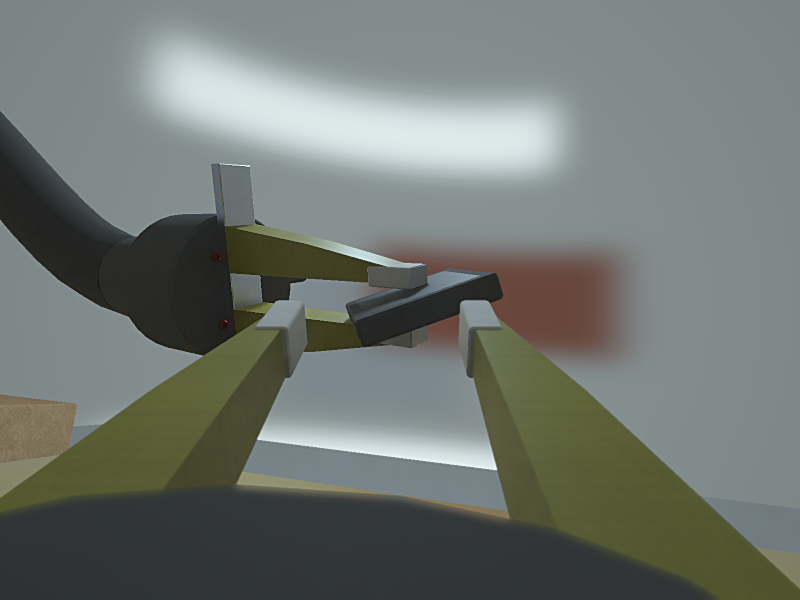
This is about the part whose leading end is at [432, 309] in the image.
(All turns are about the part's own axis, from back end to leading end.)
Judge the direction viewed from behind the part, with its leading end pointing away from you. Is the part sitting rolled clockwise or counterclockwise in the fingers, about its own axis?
clockwise
